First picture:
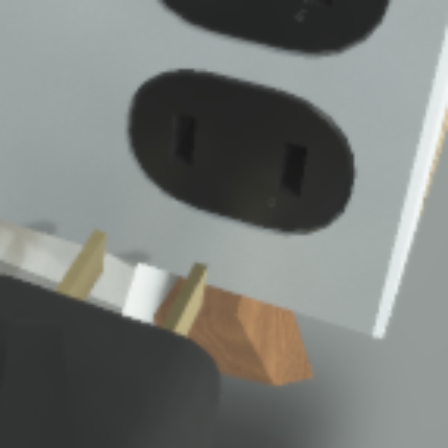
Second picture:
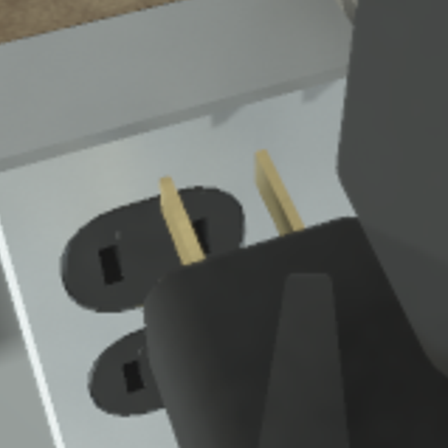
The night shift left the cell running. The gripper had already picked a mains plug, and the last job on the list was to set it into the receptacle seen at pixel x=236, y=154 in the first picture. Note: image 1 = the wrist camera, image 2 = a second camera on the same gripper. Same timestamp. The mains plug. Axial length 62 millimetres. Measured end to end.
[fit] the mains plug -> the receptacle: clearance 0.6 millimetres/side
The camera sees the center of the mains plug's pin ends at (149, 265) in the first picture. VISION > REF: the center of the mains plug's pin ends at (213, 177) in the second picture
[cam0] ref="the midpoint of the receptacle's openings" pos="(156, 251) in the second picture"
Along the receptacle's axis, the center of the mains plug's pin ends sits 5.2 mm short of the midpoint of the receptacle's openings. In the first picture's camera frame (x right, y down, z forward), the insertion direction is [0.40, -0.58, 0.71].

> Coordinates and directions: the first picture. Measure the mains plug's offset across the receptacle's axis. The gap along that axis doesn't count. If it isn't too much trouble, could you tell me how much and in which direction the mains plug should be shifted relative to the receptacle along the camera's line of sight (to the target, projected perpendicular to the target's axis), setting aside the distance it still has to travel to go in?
18 mm toward the camera
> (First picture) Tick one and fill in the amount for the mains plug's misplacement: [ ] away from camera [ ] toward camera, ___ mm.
Away from camera, 18 mm
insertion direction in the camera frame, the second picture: [-0.39, -0.59, 0.71]
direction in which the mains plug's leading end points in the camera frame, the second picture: [-0.39, -0.66, 0.64]
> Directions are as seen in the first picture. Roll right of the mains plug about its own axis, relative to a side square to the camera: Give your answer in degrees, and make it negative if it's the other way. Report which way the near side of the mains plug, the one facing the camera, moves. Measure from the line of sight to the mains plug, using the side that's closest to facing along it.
-17
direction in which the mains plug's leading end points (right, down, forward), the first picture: [0.40, -0.50, 0.77]
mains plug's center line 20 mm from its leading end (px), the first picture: (84, 378)
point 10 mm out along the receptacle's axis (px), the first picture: (208, 212)
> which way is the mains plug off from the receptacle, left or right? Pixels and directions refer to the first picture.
left
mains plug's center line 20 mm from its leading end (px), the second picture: (268, 301)
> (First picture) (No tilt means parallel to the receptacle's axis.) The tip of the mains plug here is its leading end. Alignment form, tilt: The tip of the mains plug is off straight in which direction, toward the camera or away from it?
The tip is off straight by 5° away from the camera.
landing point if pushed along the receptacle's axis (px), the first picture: (163, 236)
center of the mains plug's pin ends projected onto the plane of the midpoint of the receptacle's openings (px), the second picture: (200, 152)
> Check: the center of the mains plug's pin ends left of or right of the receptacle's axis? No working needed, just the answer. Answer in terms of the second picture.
right
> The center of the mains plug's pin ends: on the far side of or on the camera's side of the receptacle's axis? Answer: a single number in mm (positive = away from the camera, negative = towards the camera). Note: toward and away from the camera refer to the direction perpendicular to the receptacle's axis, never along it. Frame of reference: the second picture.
-14
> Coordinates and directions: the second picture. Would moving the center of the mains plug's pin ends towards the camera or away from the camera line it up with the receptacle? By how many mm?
away, 14 mm
